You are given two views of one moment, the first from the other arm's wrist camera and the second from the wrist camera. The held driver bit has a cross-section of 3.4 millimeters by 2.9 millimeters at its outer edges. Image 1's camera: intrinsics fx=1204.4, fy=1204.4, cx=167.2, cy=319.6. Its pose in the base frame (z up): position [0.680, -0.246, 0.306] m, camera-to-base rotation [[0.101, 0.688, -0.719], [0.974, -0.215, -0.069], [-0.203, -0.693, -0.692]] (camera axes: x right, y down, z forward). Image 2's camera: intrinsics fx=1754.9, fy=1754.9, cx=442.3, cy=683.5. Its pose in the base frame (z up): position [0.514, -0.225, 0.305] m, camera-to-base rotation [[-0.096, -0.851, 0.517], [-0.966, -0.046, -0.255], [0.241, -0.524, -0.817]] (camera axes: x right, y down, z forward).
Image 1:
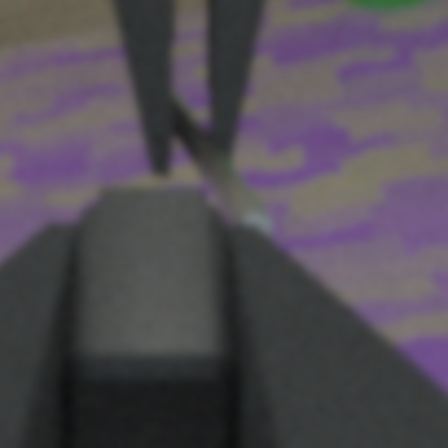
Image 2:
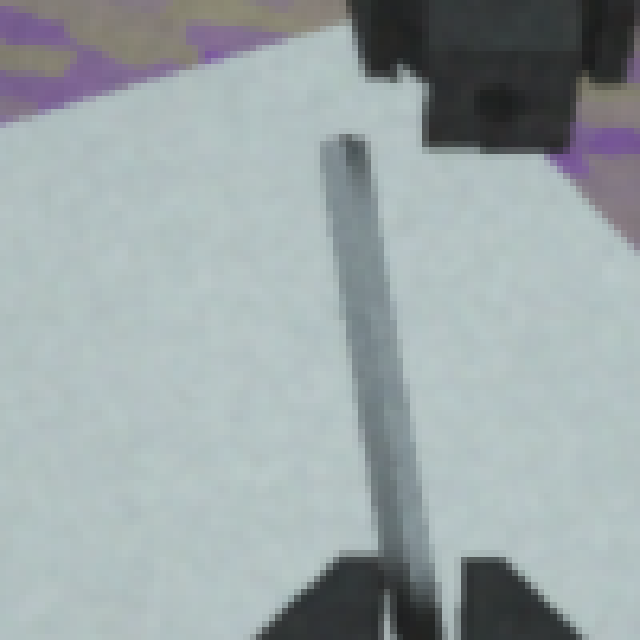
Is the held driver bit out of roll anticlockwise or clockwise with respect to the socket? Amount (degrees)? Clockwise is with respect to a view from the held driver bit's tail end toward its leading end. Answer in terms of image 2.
Can't tell exactly from this view: somewhere between 9° clockwise and 21° anticlockwise. I'd look again from closer, or from another side.

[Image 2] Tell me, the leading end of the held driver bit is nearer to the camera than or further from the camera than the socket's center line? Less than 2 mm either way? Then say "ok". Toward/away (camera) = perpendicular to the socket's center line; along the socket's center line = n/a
ok

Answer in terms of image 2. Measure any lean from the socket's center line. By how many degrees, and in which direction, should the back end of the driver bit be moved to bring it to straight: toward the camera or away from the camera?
7°, toward the camera

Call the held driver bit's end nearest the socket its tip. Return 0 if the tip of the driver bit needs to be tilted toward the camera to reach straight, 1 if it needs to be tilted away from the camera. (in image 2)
1
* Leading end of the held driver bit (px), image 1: (256, 228)
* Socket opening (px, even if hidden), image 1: (151, 237)
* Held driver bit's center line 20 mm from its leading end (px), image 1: (212, 164)
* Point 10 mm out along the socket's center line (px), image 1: (152, 189)
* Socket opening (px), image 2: (500, 103)
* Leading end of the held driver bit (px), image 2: (342, 146)
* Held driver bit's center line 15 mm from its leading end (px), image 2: (378, 378)
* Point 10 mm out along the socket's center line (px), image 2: (501, 246)
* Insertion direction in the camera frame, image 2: [0.01, -0.95, 0.32]
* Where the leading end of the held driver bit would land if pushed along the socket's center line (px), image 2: (343, 105)
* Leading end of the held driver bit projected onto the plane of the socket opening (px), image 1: (259, 243)

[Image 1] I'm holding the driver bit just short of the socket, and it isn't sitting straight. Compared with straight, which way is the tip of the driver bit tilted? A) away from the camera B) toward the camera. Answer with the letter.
B

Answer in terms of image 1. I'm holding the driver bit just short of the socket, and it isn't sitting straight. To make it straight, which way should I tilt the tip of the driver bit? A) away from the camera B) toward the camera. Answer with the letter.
A
